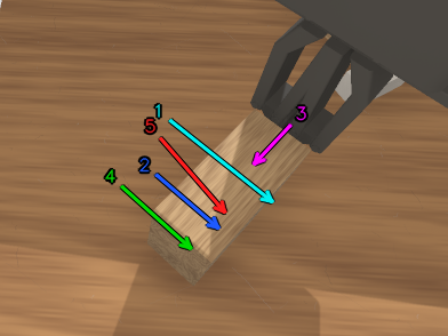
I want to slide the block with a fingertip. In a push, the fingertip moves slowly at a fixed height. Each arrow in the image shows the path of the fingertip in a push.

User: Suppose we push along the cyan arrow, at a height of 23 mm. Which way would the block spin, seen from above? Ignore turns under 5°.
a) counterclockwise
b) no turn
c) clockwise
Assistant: c
